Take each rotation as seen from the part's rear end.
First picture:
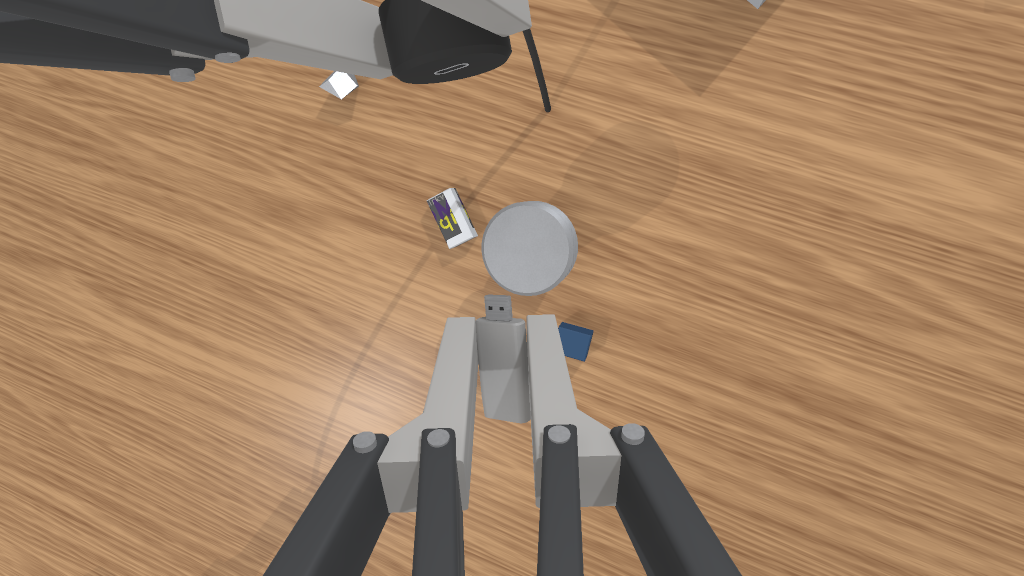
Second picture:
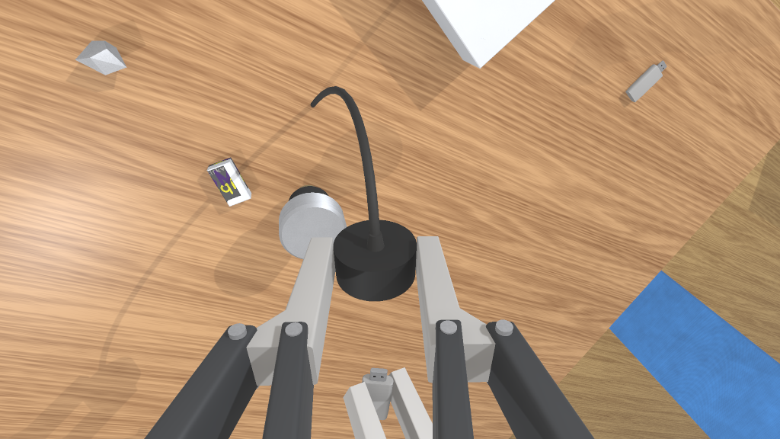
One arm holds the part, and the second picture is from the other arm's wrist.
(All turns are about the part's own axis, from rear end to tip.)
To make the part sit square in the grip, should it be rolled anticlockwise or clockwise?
Clockwise
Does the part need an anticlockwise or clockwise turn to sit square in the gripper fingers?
Clockwise
